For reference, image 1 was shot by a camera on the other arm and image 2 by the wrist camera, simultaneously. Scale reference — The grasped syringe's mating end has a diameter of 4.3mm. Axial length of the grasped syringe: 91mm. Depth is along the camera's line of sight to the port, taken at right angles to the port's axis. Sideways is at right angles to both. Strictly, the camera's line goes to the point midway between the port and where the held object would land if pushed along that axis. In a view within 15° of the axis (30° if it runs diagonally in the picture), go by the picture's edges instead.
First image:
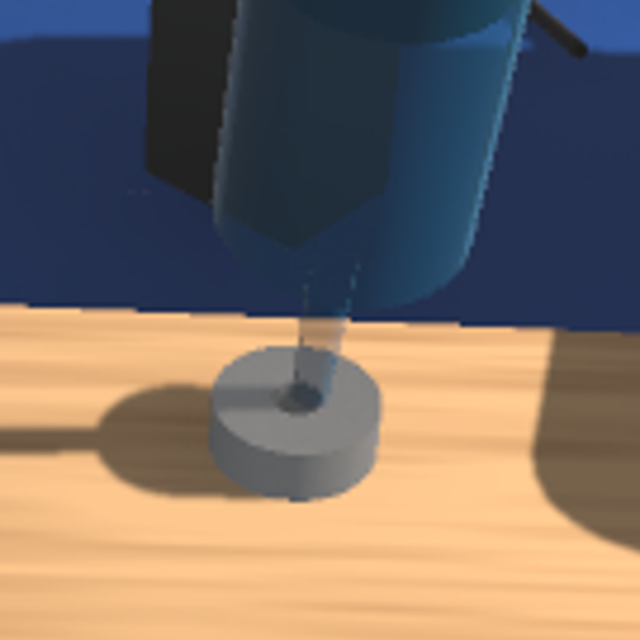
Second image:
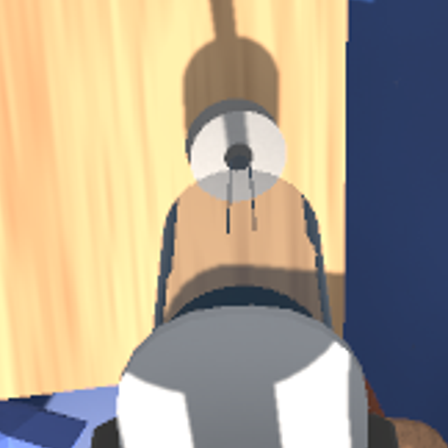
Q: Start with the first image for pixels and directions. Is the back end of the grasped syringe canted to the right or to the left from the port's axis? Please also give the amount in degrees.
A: Right, 3 degrees
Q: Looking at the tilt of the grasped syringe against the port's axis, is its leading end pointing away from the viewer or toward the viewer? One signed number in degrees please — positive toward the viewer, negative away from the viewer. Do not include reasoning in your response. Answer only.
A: -9
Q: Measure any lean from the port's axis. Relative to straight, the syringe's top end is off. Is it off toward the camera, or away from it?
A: toward
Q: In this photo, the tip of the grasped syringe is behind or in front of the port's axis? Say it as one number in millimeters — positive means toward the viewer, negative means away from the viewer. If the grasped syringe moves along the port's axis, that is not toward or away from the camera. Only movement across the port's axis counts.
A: 0
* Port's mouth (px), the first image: (297, 398)
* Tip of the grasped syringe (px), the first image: (309, 393)
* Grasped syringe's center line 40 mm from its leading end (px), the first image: (369, 72)
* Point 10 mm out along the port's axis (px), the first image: (304, 313)
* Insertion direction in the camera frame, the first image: [-0.08, 0.85, 0.51]
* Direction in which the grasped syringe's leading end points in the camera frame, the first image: [-0.14, 0.75, 0.64]
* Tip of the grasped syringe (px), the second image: (240, 164)
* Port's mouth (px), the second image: (238, 157)
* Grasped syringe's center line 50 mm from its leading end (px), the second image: (243, 347)
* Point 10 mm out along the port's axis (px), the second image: (249, 182)
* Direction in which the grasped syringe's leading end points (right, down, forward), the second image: [-0.01, -0.46, 0.89]
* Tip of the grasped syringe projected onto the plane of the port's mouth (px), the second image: (239, 163)
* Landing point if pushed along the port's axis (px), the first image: (309, 397)
